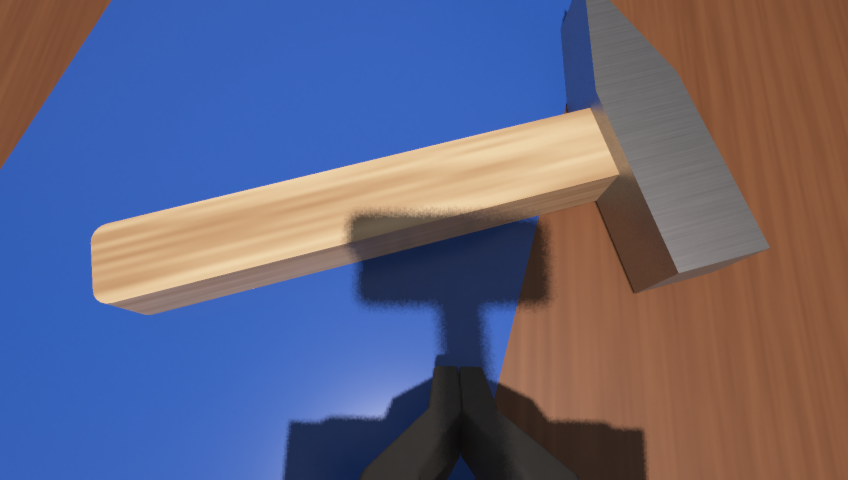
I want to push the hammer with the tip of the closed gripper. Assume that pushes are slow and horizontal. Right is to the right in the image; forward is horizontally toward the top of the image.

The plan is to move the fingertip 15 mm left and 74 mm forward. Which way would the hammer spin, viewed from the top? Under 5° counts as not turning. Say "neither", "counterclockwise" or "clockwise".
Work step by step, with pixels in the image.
The push goes from (457, 389) to (410, 174).
In the image, it goes mostly up.
The center of mass is at (615, 156).
The push's line passes left of the center of mass.
Pushing up, left of the center of mass, turns it clockwise.
Answer: clockwise

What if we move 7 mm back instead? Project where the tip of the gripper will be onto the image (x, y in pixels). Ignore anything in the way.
(459, 415)

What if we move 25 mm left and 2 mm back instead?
(376, 397)

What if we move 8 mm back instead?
(458, 417)
